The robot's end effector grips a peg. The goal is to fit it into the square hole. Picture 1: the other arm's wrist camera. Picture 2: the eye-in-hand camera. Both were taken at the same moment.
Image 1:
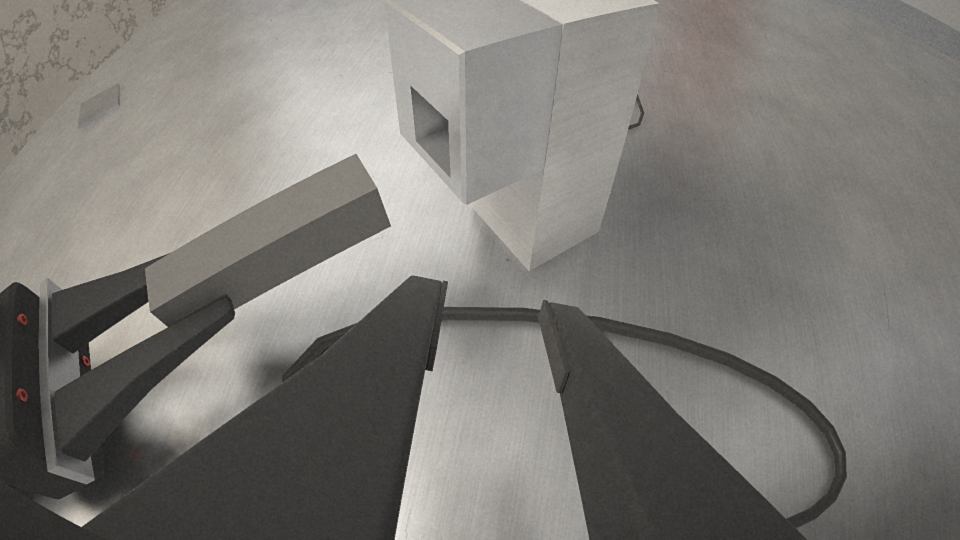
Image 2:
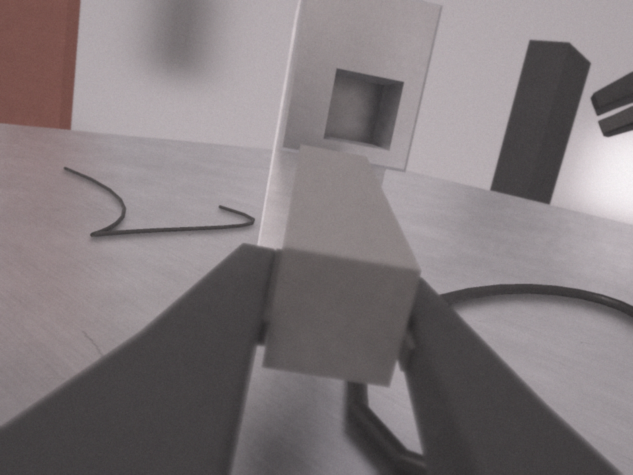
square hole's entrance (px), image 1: x=430, y=131
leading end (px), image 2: x=327, y=182

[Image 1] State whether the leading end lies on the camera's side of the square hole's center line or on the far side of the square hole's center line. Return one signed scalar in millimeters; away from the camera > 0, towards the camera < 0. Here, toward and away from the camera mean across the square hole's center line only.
24

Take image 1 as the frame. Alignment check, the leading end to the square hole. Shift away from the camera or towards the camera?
towards
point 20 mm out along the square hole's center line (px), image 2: x=375, y=111
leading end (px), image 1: x=373, y=189
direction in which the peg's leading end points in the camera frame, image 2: [0.00, -0.33, 0.94]
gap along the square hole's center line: 19 mm

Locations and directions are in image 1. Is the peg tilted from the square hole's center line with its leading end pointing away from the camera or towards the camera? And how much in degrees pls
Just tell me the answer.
towards, 7 degrees

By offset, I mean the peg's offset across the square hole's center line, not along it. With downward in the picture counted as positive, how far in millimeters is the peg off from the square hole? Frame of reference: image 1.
+10 mm

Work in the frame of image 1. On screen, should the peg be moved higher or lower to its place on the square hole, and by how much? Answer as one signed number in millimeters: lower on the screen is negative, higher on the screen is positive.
+10 mm
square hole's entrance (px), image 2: x=363, y=110

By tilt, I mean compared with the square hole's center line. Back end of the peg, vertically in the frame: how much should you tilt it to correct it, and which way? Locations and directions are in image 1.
2°, up

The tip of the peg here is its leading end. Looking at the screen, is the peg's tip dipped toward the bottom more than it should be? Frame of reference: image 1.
No
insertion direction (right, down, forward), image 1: [0.83, -0.45, 0.33]
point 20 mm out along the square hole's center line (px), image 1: x=373, y=155
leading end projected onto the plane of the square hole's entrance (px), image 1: x=420, y=168

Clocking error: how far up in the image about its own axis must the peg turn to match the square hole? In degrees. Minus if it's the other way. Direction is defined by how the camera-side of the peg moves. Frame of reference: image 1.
0
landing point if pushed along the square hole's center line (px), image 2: x=321, y=174
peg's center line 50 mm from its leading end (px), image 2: x=331, y=236
